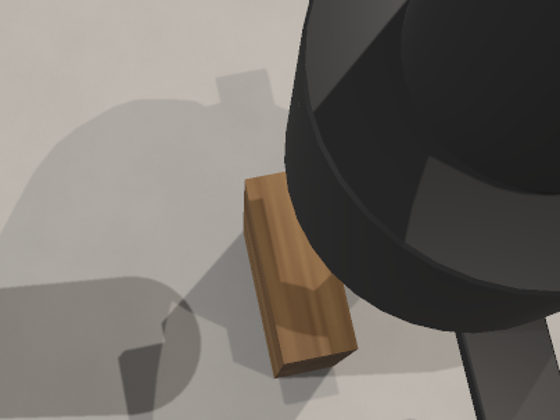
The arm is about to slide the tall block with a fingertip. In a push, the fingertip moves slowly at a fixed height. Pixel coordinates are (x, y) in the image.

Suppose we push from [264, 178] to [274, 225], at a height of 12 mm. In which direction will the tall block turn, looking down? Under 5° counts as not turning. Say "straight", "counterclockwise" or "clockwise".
straight
